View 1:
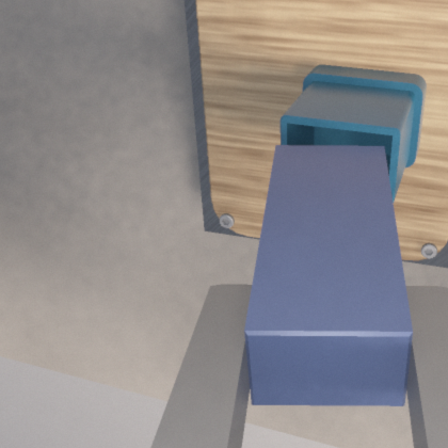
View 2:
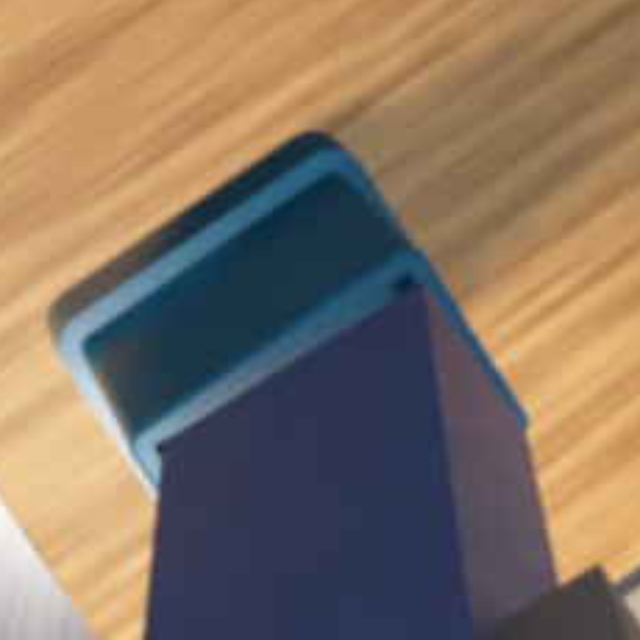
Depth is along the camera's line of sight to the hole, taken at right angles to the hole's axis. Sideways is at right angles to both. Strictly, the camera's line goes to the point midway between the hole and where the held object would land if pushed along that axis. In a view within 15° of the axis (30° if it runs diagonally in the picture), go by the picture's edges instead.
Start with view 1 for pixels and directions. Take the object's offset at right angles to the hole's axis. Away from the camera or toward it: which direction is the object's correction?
Toward the camera.
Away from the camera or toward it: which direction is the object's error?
Away from the camera.
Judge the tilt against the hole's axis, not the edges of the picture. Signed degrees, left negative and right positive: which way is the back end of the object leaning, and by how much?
+12.8°
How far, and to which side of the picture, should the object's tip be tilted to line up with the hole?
12.8° to the right
